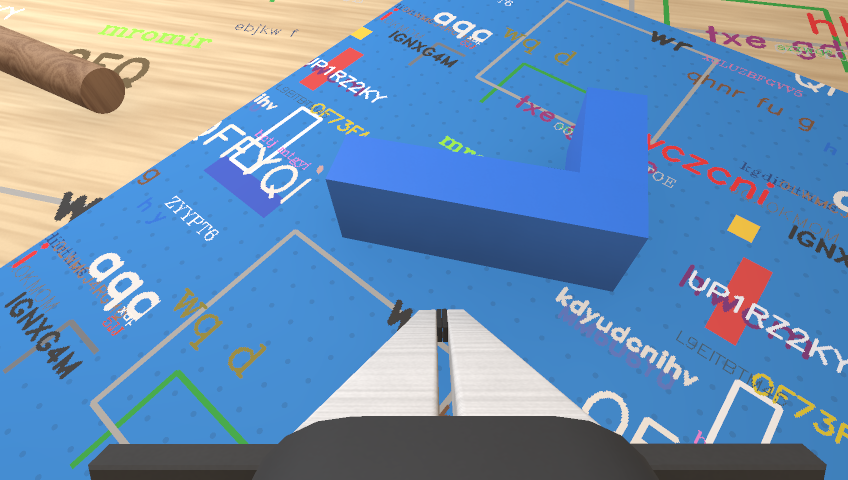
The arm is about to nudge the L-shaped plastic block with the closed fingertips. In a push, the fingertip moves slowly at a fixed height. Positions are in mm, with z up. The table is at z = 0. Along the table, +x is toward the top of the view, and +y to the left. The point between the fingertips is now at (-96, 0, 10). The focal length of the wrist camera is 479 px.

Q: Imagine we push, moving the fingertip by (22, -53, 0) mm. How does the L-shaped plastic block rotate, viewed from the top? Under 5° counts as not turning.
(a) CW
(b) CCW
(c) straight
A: b

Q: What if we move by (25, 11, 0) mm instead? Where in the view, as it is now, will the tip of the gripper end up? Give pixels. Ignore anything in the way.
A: (408, 251)

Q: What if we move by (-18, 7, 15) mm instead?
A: (417, 353)

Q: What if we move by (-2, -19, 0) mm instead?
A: (499, 319)
